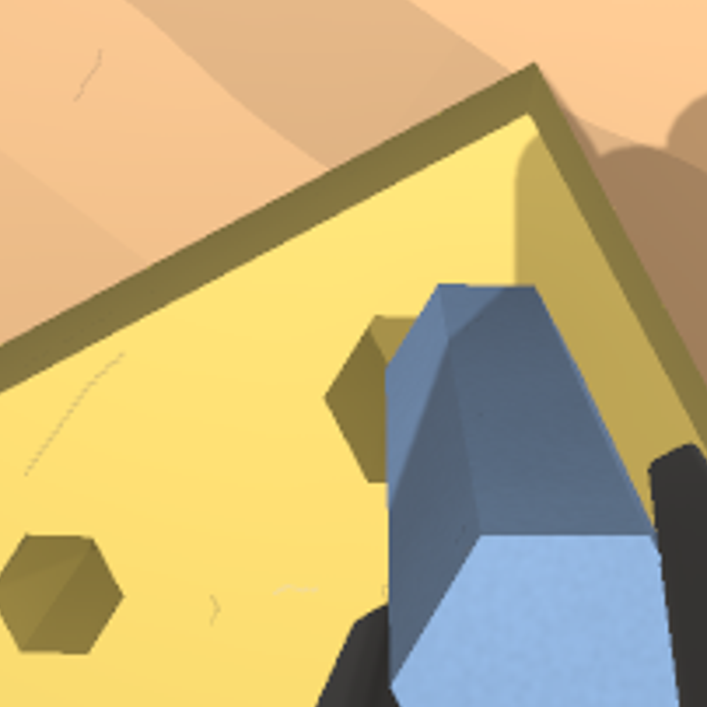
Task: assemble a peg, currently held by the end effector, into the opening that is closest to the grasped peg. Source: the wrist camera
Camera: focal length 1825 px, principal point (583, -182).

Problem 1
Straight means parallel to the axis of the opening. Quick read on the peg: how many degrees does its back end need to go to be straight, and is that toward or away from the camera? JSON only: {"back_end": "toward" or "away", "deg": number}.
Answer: {"back_end": "away", "deg": 4}
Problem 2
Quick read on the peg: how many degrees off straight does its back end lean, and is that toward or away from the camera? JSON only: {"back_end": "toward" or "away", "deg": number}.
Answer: {"back_end": "toward", "deg": 4}
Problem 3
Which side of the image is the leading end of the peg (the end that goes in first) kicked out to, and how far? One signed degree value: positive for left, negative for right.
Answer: 5°
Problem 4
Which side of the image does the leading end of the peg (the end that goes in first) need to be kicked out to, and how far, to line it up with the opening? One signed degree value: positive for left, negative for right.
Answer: -5°
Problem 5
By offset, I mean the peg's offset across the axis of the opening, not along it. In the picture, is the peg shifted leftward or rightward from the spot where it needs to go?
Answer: It's shifted rightward.
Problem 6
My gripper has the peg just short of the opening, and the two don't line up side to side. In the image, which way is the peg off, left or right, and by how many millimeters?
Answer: Right, 6 mm
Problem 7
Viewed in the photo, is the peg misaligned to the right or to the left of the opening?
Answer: Right
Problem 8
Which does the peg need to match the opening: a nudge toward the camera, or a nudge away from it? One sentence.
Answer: It needs a nudge away from the camera.
